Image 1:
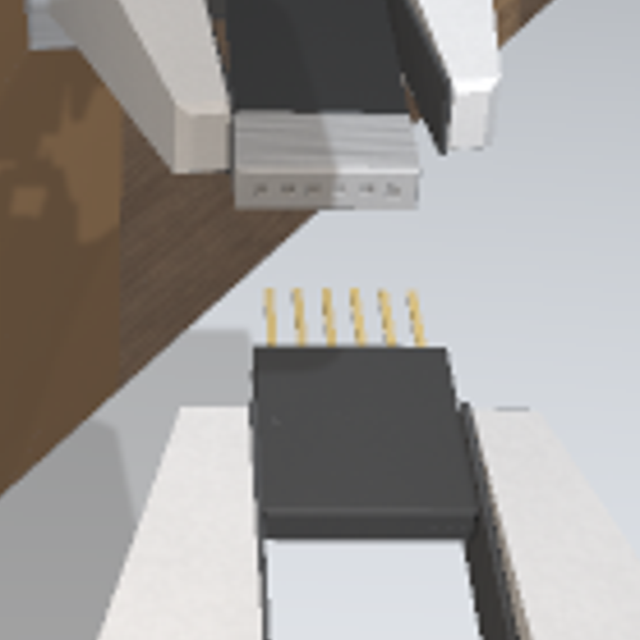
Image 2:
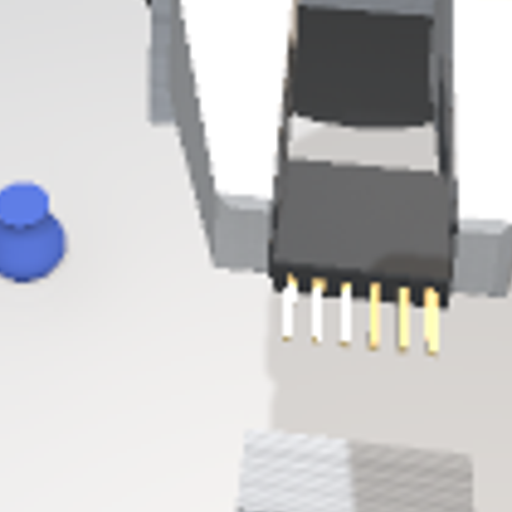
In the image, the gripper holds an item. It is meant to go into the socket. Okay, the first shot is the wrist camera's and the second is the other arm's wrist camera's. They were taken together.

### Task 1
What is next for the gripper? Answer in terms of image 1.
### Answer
It's lined up and straight, so push it straight in.
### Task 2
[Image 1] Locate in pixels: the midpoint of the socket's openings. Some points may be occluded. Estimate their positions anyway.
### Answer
(327, 191)
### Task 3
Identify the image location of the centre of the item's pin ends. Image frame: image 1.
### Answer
(340, 292)
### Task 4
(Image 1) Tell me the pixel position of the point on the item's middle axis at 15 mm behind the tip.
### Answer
(357, 427)
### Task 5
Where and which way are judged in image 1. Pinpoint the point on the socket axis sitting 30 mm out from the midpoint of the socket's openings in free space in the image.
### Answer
(359, 443)
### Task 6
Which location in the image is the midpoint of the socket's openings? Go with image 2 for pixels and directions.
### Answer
(355, 461)
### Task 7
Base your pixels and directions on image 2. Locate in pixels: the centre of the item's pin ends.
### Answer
(359, 345)
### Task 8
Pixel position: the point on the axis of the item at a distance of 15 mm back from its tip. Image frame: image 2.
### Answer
(362, 236)
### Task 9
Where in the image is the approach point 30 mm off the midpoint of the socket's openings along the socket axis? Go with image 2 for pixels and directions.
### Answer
(362, 226)
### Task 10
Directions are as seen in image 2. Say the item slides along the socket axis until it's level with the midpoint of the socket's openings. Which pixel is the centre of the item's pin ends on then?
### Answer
(355, 461)
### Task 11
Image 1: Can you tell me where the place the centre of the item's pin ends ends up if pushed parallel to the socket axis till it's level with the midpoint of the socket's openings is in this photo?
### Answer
(327, 191)
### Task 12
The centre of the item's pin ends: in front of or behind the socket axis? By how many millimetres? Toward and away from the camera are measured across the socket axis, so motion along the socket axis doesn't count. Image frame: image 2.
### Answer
0.0 mm
